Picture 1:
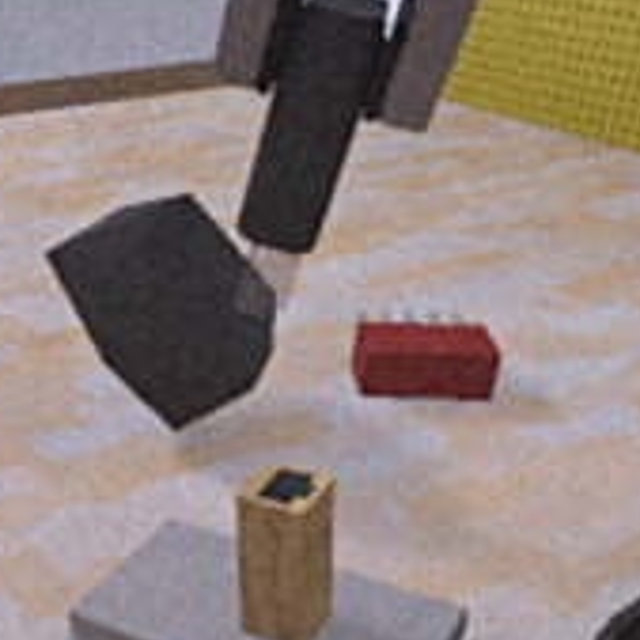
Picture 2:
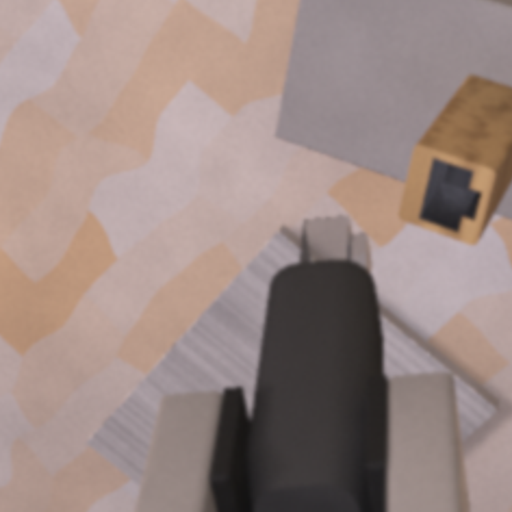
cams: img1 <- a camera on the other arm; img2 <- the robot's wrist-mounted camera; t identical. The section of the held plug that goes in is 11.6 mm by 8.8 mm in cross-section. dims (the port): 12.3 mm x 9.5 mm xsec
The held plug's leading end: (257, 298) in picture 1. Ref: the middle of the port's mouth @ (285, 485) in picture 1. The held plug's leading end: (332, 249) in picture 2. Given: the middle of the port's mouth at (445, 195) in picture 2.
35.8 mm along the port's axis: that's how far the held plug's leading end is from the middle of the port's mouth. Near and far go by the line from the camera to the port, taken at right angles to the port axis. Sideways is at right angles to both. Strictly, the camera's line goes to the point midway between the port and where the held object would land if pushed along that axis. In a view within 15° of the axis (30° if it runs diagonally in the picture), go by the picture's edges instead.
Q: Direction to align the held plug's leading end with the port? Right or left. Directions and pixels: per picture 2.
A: right

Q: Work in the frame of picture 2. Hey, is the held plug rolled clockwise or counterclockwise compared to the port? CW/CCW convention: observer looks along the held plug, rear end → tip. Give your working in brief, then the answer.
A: Across its tip, its midline runs from (302, 252) to (362, 247)
Matched to the port, that would run from (302, 244) to (361, 254)
So it's rolled about 18° counterclockwise
Answer: counterclockwise

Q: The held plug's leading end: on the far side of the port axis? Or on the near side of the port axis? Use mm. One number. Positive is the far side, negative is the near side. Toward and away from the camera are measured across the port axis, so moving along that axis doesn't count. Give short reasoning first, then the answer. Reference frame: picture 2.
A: Picture 2: tip at (332, 249), port at (445, 195)
Picture 1: tip at (257, 298), port at (285, 485)
Let g be the gap along the axis, d the offset away from picture 2's camera, and s the offset to the right in picture 2
s ≈ -9.6 mm
In picture 2 it looks 15.7 mm out along the axis: 0.51 g + 0.86 d + 0.04 s = 15.7
In picture 1 it looks 35.0 mm out along the axis: 0.85 g - 0.37 d - 0.37 s = 35.0
Solving: g = 35.9 mm, d = -2.6 mm
Answer: -2.6

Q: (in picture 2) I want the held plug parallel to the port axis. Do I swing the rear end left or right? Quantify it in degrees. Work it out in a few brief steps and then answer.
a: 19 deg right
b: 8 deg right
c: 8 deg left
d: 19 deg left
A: Tip at (332, 249)
30 mm back along its center line: (321, 390)
If it were straight, that would be at (246, 362)
The difference has a component of 77.9 px right
At about 8.06 px/mm, that's 77.9 / 8.06 = 9.7 mm
Its rear end leans asin(9.7 / 30) = 19° that way, so its tip points left
Answer: d

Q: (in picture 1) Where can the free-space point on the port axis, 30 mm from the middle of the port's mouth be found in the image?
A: (283, 345)

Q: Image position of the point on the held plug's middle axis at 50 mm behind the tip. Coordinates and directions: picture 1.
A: (342, 24)

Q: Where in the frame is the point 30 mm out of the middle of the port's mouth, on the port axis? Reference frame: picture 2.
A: (389, 282)

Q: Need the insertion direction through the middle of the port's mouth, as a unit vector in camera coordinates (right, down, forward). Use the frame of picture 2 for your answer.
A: [0.35, -0.31, 0.89]

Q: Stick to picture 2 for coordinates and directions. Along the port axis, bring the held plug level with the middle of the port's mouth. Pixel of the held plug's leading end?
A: (407, 150)

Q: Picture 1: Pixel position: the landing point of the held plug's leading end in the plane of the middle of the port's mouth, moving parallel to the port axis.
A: (260, 463)

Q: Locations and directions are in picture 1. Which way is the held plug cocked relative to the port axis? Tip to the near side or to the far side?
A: far side

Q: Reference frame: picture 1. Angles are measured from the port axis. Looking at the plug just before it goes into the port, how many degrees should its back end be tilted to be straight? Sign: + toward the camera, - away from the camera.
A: -11°
